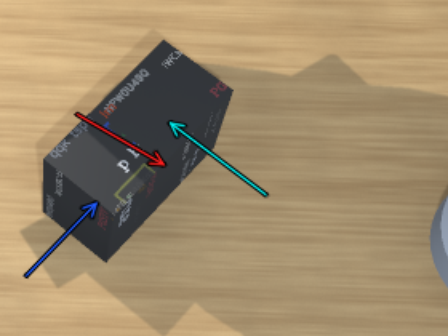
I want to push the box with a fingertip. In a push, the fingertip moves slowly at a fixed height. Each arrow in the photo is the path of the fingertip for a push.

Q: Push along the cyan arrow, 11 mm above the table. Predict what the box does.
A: It slides, and turns counterclockwise by about 45° (seen from above).
